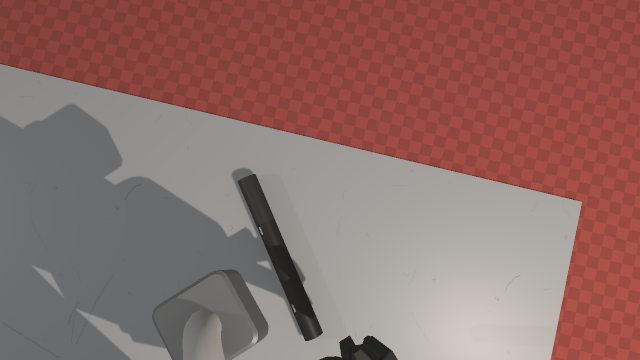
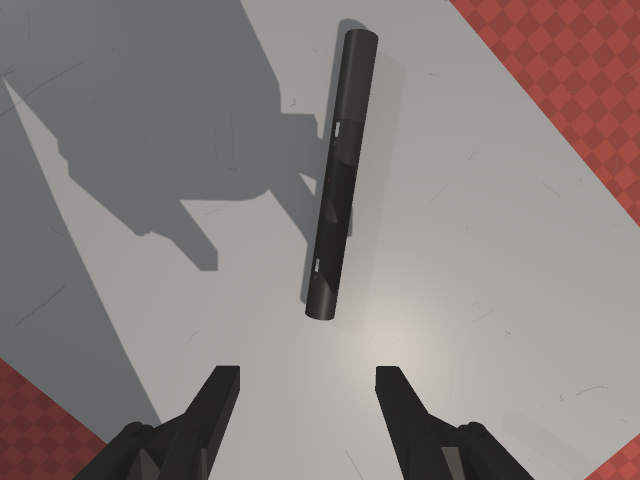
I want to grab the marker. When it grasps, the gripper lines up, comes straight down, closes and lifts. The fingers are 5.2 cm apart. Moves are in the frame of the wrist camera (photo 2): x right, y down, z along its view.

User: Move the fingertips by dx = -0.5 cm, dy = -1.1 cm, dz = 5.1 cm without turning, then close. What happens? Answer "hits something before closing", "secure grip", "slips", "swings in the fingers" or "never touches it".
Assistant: slips

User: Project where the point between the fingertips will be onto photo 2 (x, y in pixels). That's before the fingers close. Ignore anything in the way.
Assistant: (302, 319)

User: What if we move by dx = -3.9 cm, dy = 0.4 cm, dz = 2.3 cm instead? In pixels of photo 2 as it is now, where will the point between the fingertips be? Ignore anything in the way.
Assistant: (223, 367)
